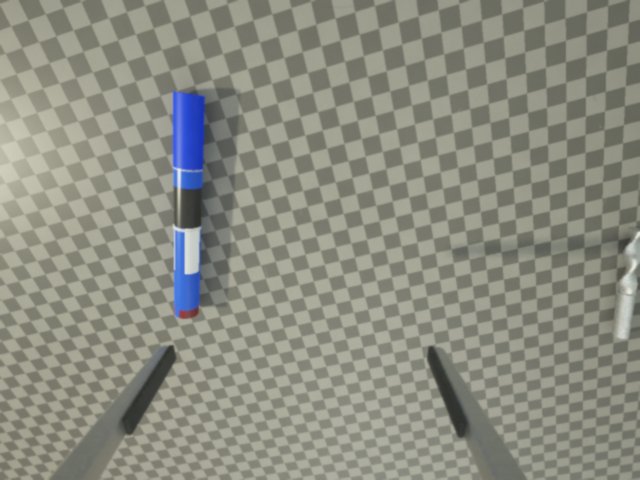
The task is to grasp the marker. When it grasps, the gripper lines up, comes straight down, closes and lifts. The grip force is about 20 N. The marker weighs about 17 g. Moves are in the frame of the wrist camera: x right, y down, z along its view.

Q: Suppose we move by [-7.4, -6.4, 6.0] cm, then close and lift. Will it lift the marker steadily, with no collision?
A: No.

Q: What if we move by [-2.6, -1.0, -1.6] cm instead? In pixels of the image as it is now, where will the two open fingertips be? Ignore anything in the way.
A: [88, 339] and [370, 340]

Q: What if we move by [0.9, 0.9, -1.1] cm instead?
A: [186, 385] and [459, 386]

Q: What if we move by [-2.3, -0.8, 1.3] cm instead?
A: [136, 324] and [366, 325]
